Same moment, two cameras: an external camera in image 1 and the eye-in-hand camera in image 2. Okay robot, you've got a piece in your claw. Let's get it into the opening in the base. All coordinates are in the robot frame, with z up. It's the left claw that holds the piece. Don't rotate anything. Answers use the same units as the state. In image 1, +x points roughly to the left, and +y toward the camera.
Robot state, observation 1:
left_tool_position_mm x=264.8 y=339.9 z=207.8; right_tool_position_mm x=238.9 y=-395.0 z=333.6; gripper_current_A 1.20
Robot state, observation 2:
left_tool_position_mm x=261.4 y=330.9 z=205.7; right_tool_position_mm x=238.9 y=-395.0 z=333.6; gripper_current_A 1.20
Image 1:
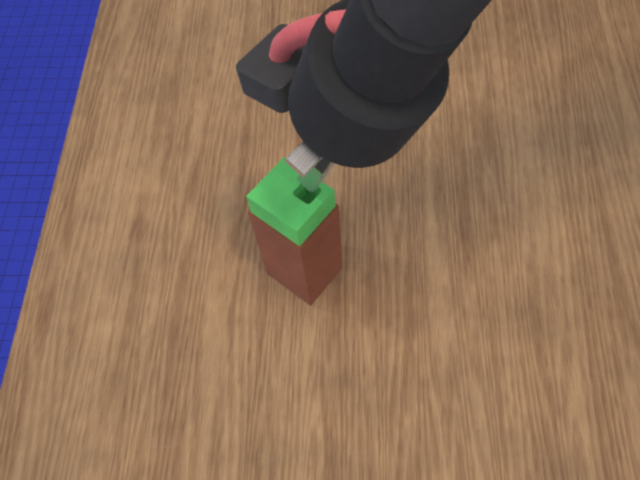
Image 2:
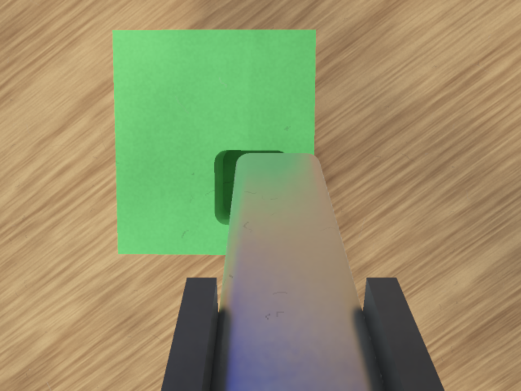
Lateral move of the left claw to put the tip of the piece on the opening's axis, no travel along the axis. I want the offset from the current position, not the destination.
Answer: x=4.0 y=4.2 z=0.0
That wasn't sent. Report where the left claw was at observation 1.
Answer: x=264.8 y=339.9 z=207.8
